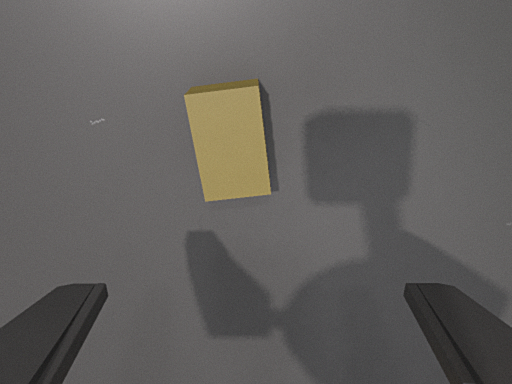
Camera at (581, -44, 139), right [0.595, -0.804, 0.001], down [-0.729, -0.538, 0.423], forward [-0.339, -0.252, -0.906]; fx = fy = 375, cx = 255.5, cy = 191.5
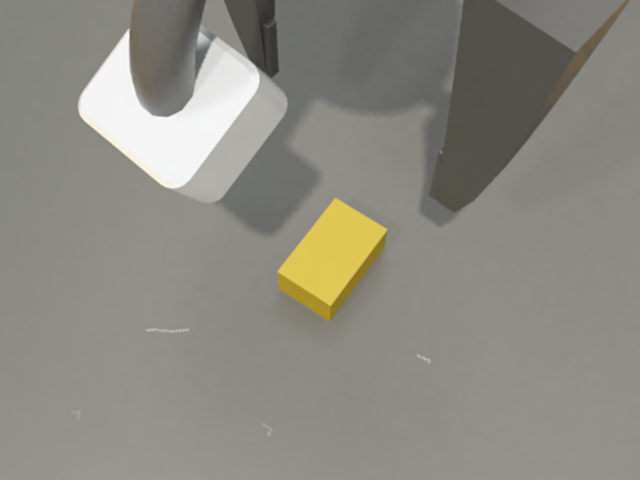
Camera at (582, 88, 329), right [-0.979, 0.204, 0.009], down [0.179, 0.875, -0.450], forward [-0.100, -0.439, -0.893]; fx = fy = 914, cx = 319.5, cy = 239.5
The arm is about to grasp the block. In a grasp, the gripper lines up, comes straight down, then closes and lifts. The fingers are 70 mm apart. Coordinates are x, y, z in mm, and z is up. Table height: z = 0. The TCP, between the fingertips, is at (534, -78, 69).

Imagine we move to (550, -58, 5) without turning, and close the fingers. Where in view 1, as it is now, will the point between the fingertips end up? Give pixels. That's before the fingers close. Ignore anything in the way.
(235, 118)

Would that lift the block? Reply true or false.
true
